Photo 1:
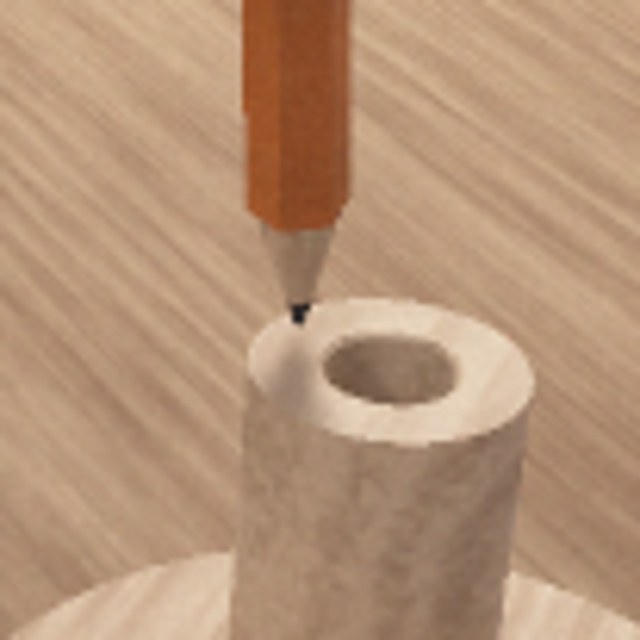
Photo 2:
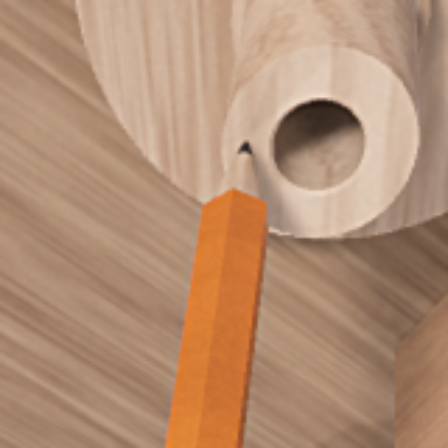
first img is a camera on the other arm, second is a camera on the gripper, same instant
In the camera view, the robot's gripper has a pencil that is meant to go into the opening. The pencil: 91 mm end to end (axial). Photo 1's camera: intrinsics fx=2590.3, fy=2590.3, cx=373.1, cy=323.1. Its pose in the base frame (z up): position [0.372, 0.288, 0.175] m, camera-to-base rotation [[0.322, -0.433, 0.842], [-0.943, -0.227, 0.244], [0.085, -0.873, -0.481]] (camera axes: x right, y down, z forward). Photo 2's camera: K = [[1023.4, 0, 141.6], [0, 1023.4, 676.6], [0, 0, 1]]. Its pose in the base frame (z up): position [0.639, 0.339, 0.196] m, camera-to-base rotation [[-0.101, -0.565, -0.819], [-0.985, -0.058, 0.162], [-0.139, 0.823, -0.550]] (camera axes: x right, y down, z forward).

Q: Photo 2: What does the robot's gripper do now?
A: Swing the pencil's tail end 10 deg closer to the camera, pivoting on its leading end. Move the pencil 9.5 mm right. Then push it straight in.
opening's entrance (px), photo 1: (390, 367)
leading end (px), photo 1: (299, 324)
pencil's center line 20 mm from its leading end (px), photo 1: (297, 141)
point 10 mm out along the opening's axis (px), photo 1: (401, 268)
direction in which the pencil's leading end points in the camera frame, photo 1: [-0.01, 0.79, 0.62]
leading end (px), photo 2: (246, 143)
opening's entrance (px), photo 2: (318, 148)
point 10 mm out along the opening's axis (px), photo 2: (314, 191)
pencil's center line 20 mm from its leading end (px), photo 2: (230, 257)
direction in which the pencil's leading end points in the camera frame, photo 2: [0.14, -0.91, 0.39]
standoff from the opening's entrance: 1.2 mm
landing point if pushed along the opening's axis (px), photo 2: (247, 139)
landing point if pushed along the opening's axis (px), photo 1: (298, 335)
